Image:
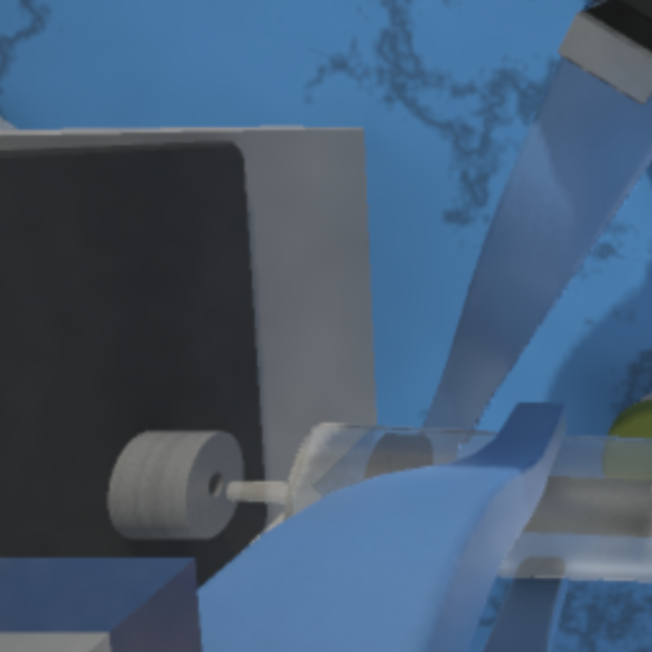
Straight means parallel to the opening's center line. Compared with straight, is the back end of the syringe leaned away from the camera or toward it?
Away from the camera

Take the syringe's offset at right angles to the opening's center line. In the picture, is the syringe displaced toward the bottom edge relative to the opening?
Yes

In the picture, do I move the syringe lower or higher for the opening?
Move it higher in the picture.

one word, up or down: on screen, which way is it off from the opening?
down

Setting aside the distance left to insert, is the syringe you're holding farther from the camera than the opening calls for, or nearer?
Farther

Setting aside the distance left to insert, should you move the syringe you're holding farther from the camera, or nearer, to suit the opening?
Nearer

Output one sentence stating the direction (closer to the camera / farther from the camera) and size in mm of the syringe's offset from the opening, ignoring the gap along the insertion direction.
The syringe is 2.2 mm farther from the camera.

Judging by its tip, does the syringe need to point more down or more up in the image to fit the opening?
down

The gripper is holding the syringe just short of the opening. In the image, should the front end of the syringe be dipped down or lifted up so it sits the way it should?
down

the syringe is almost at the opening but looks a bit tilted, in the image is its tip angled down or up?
its tip is angled up.
